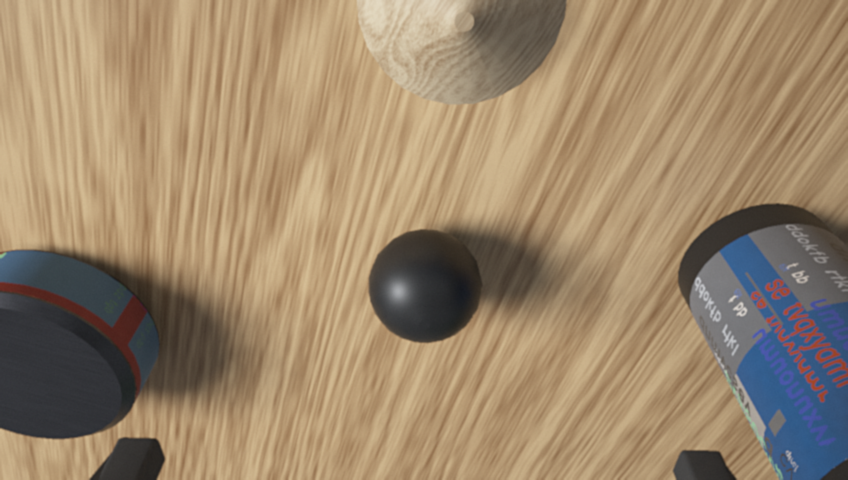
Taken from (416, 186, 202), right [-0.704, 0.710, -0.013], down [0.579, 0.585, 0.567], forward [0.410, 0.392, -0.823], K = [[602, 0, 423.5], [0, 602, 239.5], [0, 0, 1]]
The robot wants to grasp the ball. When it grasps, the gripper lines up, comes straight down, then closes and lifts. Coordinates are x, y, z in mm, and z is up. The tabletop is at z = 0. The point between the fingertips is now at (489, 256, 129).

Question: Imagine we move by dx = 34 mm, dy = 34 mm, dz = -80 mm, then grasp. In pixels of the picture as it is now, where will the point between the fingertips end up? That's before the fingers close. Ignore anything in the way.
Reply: (426, 342)

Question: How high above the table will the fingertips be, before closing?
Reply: 49 mm

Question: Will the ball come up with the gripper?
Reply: No

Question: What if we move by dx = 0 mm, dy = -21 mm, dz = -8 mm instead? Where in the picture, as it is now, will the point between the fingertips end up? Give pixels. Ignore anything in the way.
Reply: (343, 371)

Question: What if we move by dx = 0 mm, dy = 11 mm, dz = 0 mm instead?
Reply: (458, 478)

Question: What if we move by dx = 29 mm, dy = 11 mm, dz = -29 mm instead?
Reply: (374, 427)

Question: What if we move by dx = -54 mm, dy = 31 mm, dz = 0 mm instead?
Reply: (756, 401)

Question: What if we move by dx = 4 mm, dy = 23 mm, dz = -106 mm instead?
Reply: (463, 232)
